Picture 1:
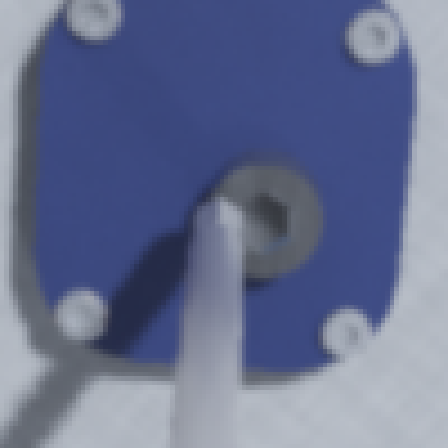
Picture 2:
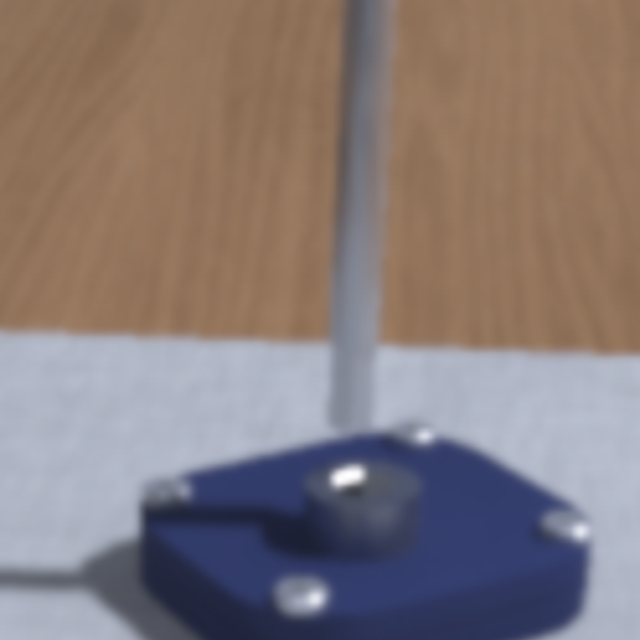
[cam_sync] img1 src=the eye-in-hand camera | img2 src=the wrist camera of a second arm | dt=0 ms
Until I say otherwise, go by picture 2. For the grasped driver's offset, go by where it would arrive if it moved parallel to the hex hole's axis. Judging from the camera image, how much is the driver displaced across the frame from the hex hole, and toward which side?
2 mm toward the left
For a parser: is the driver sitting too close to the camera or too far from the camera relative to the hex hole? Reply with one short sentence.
It is too far from the camera.
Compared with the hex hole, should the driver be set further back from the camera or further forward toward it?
Further forward
